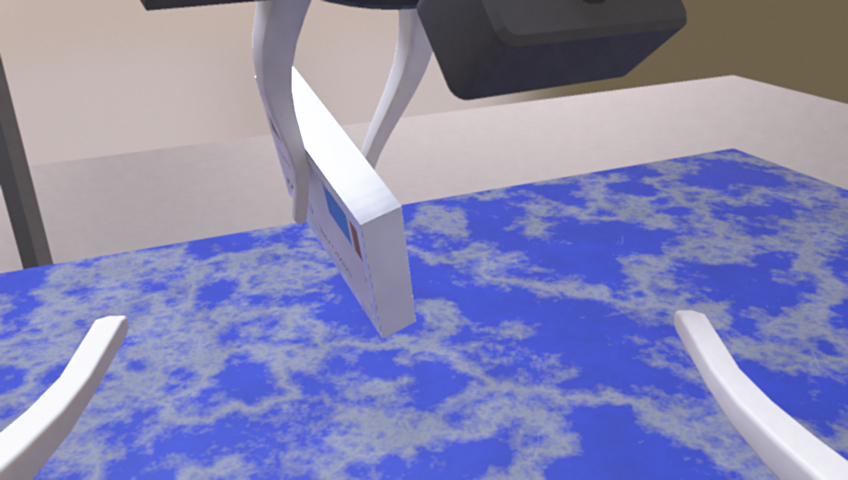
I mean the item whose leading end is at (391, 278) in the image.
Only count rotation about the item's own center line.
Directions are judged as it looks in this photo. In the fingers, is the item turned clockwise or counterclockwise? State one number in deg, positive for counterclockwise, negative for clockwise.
15
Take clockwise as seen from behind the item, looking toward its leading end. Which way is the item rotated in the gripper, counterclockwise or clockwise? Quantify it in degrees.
15 deg clockwise
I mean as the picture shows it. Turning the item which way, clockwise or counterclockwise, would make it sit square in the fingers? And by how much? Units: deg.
15 deg clockwise
